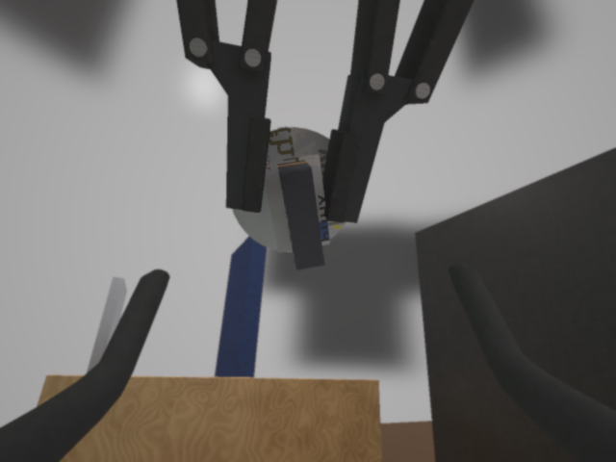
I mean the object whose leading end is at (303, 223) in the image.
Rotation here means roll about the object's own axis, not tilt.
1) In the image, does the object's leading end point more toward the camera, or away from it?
Toward
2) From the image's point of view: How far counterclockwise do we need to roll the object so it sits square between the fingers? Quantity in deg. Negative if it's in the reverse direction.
-17
